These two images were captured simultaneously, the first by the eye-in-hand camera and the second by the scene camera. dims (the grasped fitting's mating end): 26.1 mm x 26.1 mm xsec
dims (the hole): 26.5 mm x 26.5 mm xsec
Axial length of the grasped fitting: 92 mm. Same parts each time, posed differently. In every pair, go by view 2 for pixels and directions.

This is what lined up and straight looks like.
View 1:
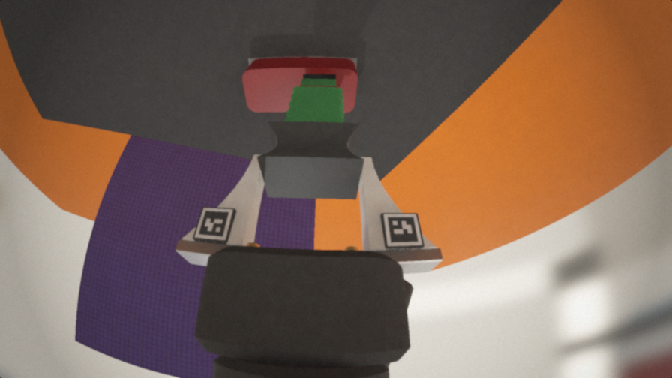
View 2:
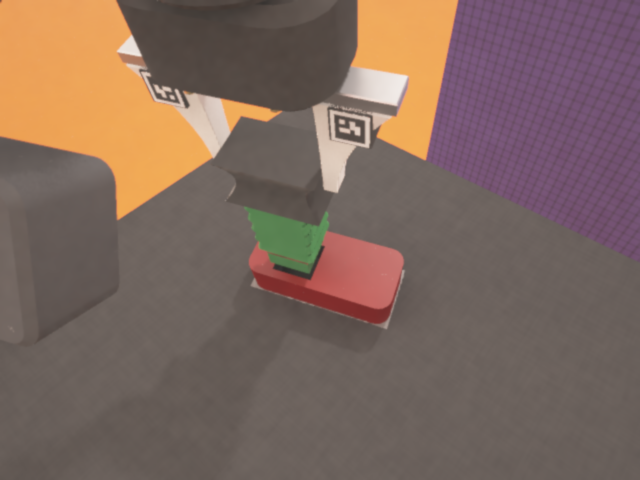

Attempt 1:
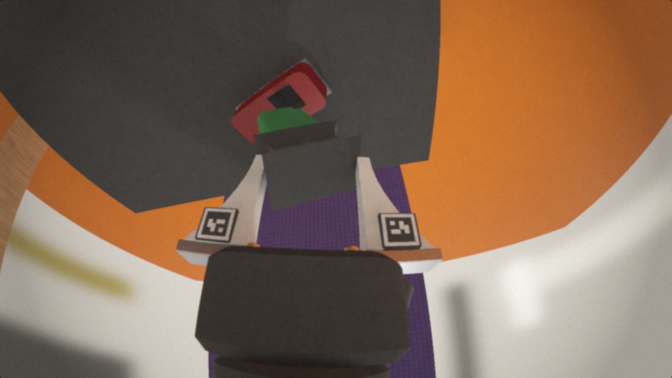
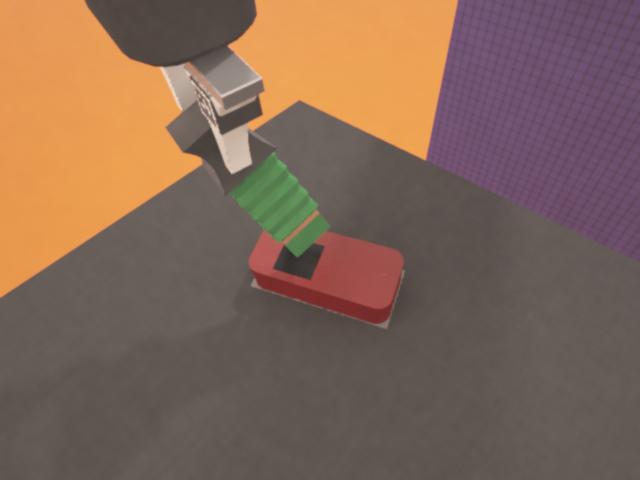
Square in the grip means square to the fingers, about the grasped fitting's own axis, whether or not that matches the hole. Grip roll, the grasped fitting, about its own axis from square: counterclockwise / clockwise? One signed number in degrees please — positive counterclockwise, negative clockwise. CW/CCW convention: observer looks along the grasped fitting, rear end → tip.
3.5
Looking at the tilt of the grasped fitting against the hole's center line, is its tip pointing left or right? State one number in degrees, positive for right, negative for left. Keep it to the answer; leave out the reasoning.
25.5
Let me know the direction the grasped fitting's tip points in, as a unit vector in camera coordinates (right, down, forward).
[0.54, 0.60, 0.59]
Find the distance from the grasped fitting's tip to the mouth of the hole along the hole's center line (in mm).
27.3

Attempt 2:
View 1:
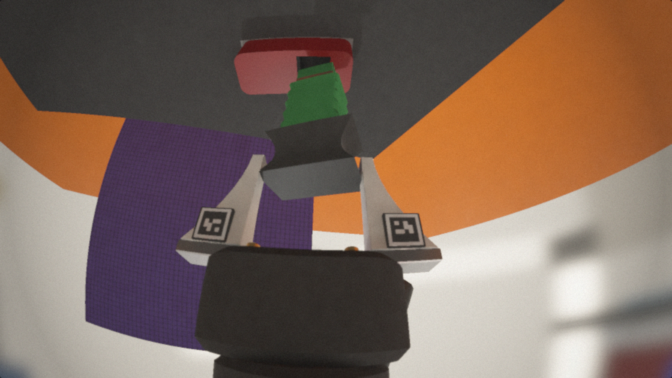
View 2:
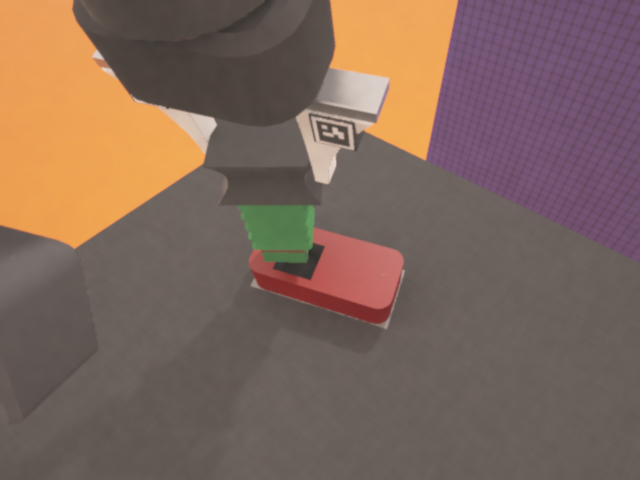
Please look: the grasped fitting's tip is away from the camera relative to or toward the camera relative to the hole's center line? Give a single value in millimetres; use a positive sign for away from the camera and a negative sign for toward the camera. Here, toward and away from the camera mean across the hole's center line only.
3.8
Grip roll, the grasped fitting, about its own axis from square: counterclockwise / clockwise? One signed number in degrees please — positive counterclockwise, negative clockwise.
17.7
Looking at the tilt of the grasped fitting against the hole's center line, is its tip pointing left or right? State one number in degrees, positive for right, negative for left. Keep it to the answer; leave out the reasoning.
-0.6
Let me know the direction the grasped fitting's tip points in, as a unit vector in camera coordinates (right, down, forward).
[0.06, 0.54, 0.84]
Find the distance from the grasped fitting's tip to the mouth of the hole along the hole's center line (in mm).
11.6

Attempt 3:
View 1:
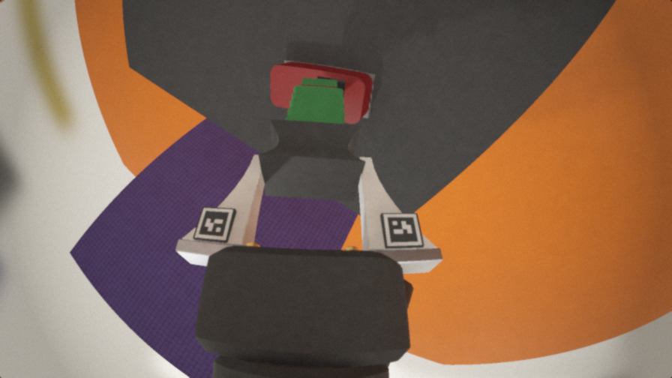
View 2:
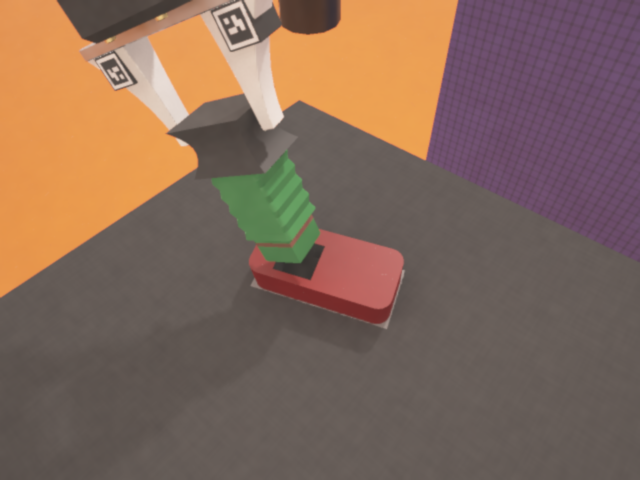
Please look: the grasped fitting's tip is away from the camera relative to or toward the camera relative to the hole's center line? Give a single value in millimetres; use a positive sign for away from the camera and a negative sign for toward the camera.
-4.6
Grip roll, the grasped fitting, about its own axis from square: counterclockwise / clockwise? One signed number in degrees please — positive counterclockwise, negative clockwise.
-3.4
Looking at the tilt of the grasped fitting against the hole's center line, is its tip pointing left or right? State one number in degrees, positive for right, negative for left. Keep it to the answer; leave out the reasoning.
13.2
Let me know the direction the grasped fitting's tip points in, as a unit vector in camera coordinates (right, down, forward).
[0.37, 0.75, 0.54]
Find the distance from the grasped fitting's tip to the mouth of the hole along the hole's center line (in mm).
19.9
